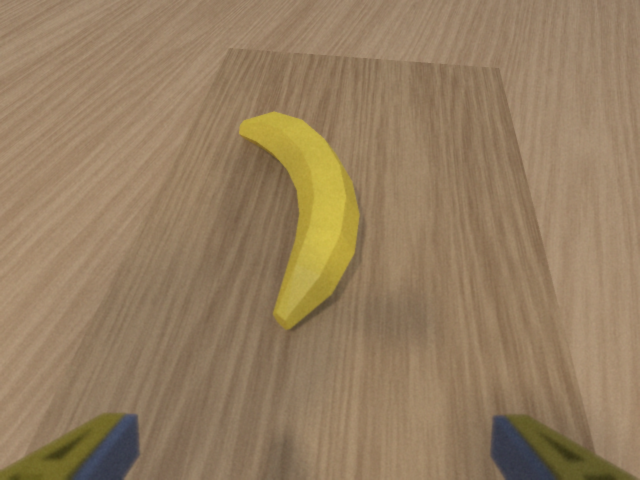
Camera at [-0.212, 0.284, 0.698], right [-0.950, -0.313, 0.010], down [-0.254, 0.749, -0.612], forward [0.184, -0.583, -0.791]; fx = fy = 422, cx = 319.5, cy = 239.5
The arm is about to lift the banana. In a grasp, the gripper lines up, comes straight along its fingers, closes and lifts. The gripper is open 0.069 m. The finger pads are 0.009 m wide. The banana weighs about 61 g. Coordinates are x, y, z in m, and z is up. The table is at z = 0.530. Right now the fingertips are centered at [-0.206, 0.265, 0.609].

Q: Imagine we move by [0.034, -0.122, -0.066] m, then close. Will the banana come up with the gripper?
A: Yes.
